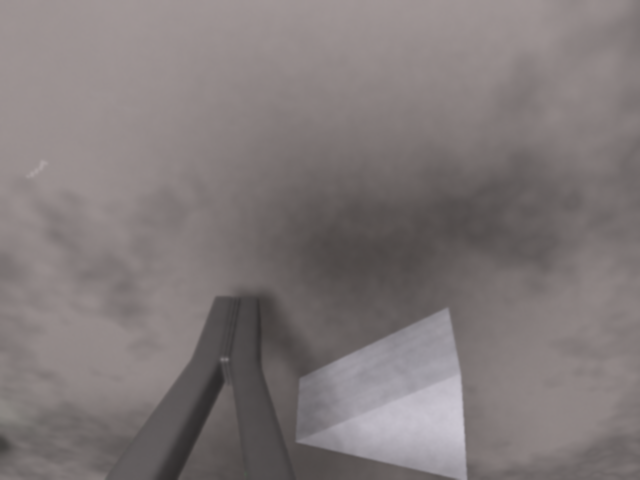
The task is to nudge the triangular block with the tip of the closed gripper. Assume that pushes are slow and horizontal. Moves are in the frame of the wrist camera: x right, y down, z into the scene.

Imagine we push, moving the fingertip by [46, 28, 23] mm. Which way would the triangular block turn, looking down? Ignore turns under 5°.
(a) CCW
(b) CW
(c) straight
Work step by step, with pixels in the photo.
The push goes from [238, 310] to [422, 404].
In the photo, it goes mostly right.
The center of mass is at [403, 402]. Projected to the push's height, it's at [403, 407].
The push's line passes above the center of mass.
Pushing right, above the center of mass, turns it clockwise.
Answer: b

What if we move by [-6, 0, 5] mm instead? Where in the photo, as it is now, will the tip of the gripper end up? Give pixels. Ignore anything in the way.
[216, 307]

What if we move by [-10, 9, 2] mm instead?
[195, 348]

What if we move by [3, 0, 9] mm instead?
[256, 305]

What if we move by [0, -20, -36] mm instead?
[206, 218]
